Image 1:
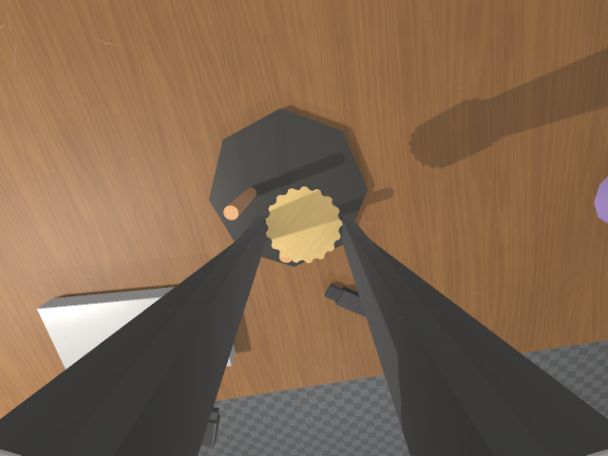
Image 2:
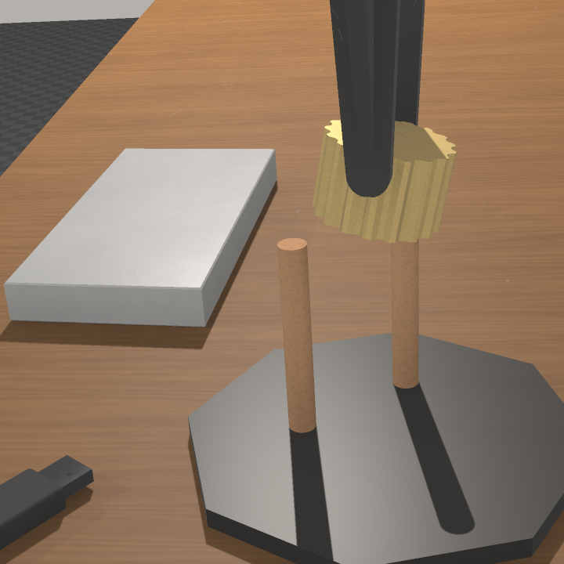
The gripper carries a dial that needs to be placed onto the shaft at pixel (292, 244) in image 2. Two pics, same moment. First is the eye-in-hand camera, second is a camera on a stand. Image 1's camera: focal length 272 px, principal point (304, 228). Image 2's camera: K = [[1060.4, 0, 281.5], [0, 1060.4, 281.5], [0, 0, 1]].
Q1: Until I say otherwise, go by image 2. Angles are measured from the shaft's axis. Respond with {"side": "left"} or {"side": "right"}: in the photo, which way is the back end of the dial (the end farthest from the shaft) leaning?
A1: {"side": "right"}

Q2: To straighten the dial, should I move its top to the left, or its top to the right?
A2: Top to the left

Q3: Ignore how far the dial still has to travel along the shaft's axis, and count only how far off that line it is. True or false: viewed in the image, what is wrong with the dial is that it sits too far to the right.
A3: True

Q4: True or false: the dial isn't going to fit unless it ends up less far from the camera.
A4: False

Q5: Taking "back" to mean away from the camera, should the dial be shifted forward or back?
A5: back
